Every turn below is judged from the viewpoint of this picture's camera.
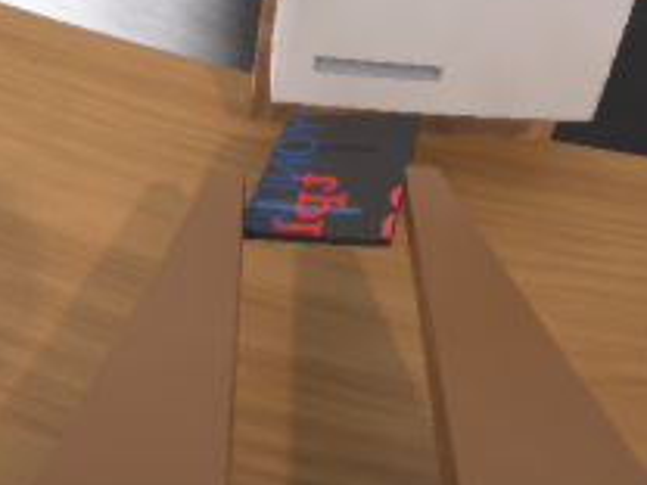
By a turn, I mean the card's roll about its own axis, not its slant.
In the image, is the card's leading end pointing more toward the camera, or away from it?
Away
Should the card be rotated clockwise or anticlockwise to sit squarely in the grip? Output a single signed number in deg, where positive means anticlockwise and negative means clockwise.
-9
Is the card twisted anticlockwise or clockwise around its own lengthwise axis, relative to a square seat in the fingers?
Anticlockwise
